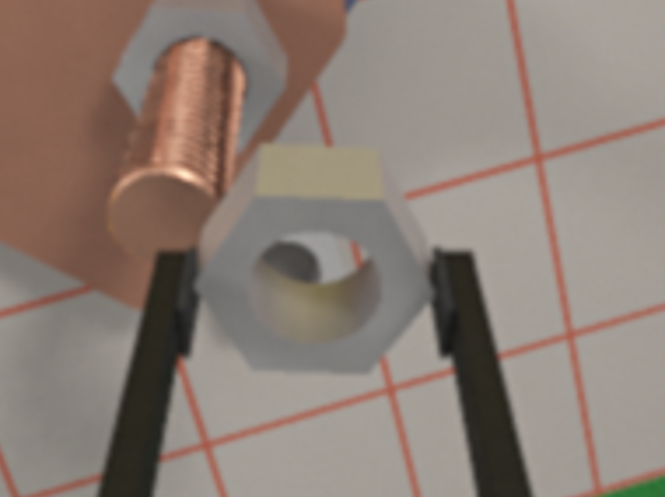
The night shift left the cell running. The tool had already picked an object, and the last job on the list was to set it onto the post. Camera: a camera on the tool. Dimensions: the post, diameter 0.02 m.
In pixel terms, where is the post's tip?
(165, 220)
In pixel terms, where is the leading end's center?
(314, 232)
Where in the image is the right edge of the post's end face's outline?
(219, 227)
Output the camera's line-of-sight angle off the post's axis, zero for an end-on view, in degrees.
31°
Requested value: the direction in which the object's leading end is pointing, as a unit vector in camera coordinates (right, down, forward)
[0.00, -0.52, 0.85]
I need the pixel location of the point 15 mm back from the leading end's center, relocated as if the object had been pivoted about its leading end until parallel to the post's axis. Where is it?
(314, 282)
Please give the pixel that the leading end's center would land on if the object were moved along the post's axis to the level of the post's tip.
(314, 228)
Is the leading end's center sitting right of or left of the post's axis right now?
Right
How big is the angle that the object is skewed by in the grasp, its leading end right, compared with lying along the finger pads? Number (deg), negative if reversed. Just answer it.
0
